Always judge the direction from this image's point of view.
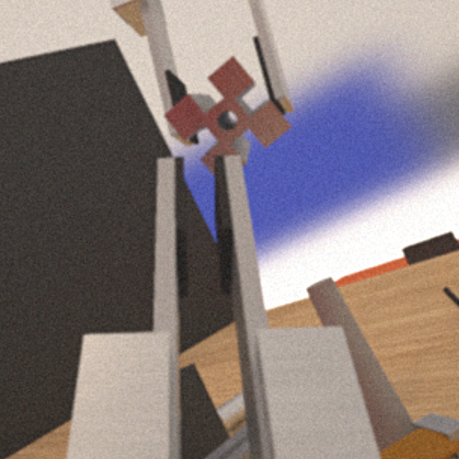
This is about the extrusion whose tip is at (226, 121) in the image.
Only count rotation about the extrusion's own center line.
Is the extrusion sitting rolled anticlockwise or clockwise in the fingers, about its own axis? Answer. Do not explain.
Anticlockwise
